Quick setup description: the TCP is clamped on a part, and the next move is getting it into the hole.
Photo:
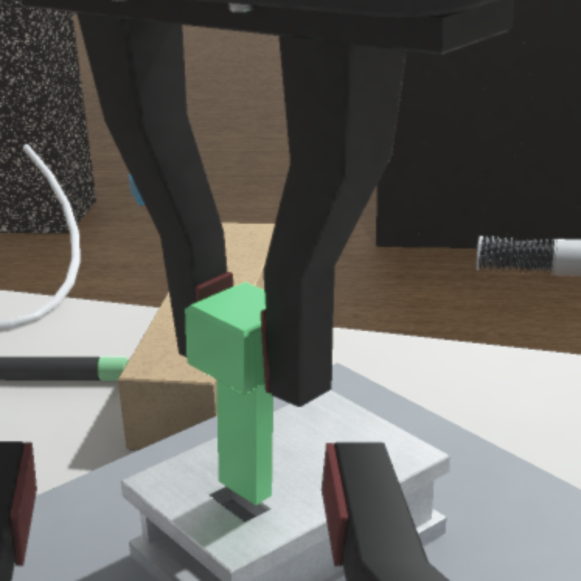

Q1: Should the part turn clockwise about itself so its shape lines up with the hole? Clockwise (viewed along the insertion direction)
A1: Yes
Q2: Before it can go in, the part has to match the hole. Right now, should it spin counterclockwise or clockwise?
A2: clockwise
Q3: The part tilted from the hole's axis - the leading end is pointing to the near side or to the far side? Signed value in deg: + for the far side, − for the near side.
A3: 2
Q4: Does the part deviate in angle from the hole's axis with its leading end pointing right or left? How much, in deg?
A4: 3 degrees left
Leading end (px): (244, 488)
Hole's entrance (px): (237, 501)
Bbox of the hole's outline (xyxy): [208, 482, 268, 521]
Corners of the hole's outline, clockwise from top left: (208, 493), (231, 482), (268, 509), (244, 521)
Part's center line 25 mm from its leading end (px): (244, 404)
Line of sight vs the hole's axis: 54 degrees
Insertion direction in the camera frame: [0.08, 0.85, 0.52]
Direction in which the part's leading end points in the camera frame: [0.03, 0.84, 0.54]
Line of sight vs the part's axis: 53 degrees
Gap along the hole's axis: 4.0 mm
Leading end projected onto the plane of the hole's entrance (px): (245, 501)
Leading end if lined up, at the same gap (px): (237, 488)
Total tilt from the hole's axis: 3 degrees
